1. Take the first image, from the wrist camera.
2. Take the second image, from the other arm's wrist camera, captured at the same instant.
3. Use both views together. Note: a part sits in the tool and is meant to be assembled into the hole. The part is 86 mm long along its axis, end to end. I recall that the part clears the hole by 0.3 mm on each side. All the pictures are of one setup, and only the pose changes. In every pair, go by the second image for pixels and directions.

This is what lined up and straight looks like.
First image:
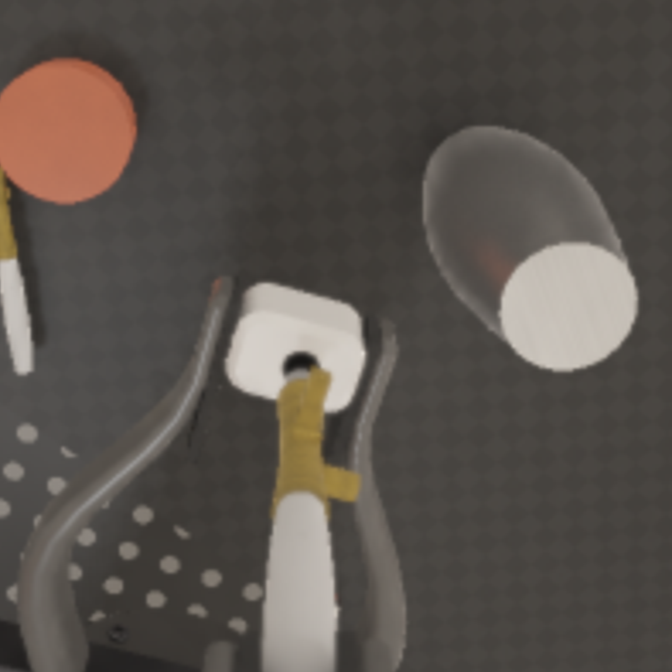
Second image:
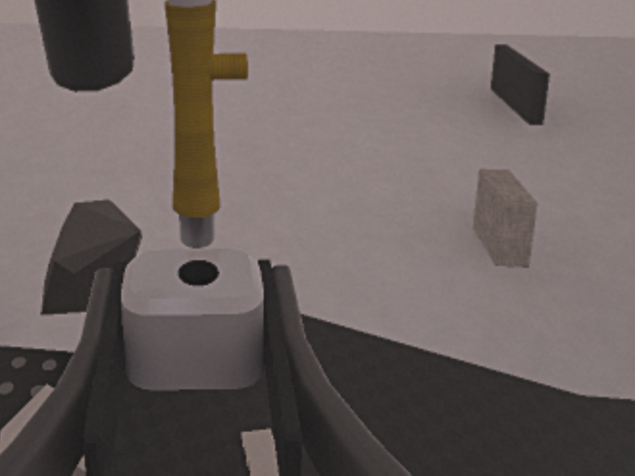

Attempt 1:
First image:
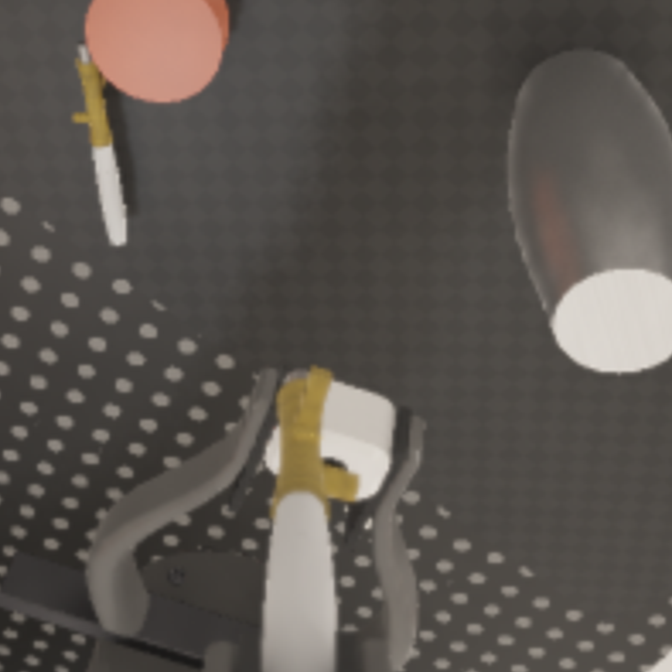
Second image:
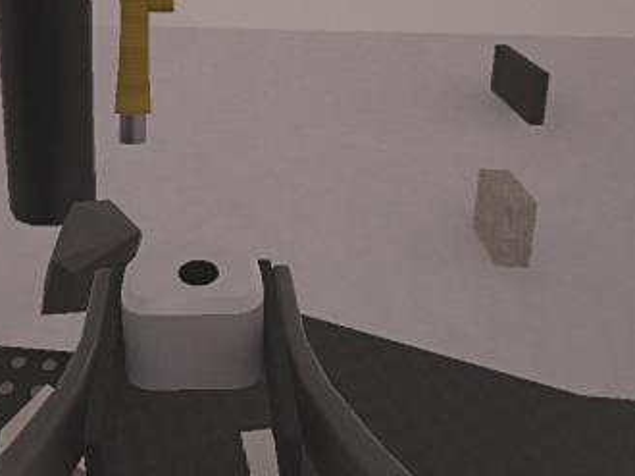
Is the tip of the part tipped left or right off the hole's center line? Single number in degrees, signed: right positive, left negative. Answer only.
-3
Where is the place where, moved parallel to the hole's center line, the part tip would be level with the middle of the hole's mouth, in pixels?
(134, 188)

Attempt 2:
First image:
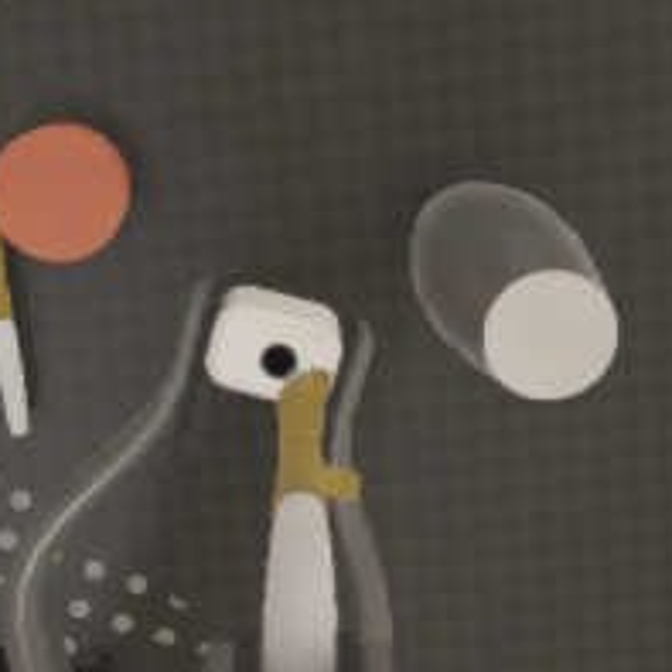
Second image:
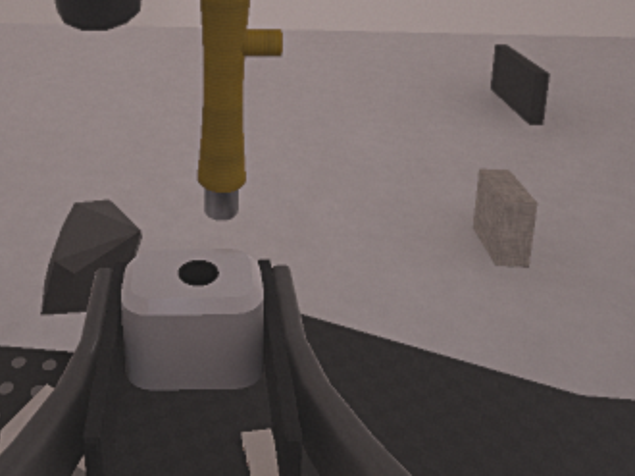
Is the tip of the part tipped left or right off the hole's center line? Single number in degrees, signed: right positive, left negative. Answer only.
-2
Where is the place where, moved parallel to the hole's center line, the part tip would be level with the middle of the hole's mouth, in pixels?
(222, 269)
